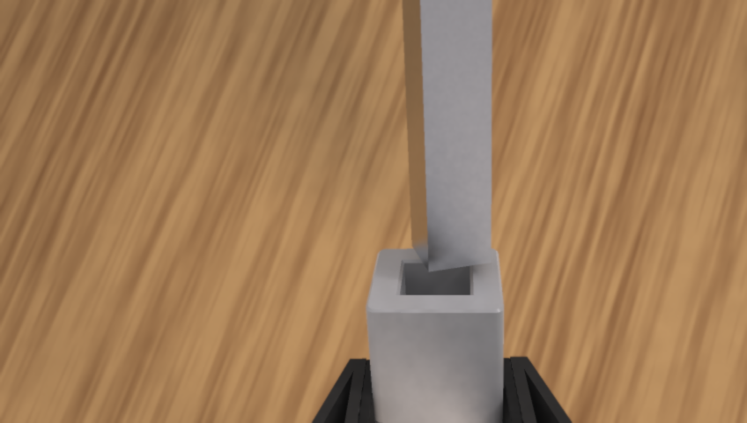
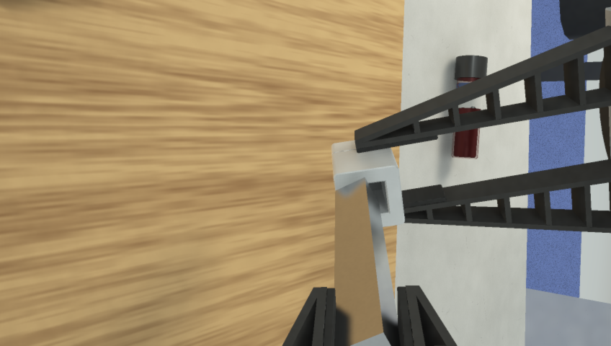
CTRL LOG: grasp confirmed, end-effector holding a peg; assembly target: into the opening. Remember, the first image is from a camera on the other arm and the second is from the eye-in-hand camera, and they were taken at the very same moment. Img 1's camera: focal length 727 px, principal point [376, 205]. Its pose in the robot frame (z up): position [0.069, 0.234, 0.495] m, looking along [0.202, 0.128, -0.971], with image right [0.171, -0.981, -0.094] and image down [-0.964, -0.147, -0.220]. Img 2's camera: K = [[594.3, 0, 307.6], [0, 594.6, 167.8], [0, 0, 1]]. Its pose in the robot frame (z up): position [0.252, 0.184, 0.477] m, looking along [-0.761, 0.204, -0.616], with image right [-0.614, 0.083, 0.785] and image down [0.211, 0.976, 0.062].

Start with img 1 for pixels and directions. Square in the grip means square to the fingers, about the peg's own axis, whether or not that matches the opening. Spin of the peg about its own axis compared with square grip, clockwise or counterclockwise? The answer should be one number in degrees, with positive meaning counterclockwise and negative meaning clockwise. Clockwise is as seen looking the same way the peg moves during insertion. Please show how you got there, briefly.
Across its tip, its midline runs from [419, 258] to [480, 249]
Square in the fingers, that would run from [419, 252] to [481, 255]
So it's rolled about 24° counterclockwise
So: 24
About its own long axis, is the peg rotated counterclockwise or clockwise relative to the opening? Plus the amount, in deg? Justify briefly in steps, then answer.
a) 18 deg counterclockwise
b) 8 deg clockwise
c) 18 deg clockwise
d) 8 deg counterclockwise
Across its tip, its midline runs from [419, 258] to [480, 249]
Matched to the opening, that would run from [418, 254] to [481, 253]
So it's rolled about 18° counterclockwise
So: a
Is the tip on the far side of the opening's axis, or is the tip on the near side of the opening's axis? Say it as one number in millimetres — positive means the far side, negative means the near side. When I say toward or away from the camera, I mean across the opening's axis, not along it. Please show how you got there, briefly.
Img 1: tip at [450, 253], opening at [435, 276]
Img 2: tip at [357, 197], opening at [369, 199]
Let g be the gap along the axis, d the offset away from img 1's camera, and s the offset to the right in img 1
s ≈ 2.6 mm
In img 1 it looks 3.9 mm out along the axis: 0.88 g + 0.48 d - 0.01 s = 3.9
In img 2 it looks -3.9 mm across the axis (right is positive): -1.0 d + 0.04 s = -3.9
Solving: g = 2.3 mm, d = 4.0 mm
So: 4.0
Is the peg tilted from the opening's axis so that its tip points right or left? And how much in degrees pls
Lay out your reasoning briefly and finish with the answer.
Tip at [450, 253]
30 mm back along its center line: [447, 87]
If it were straight, that would be at [446, 89]
The difference has a component of 0.7 px right
At about 6.18 px/mm, that's 0.7 / 6.18 = 0.1 mm
Its back end leans asin(0.1 / 30) = 0° that way
So: 0 deg
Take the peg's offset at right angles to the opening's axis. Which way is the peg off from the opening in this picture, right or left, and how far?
Right, 2.6 mm
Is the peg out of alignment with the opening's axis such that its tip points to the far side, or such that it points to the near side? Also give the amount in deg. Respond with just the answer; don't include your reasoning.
Near side, 2 deg
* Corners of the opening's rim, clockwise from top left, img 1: [404, 260], [469, 260], [470, 293], [399, 293]
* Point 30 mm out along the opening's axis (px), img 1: [430, 110]
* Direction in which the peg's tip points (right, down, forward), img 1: [0.05, 0.93, 0.36]
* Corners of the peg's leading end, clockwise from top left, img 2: [335, 190], [364, 177], [379, 204], [349, 217]
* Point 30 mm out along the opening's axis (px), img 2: [378, 239]
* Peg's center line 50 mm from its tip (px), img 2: [363, 272]
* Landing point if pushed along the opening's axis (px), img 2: [356, 195]
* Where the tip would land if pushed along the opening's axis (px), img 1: [450, 265]
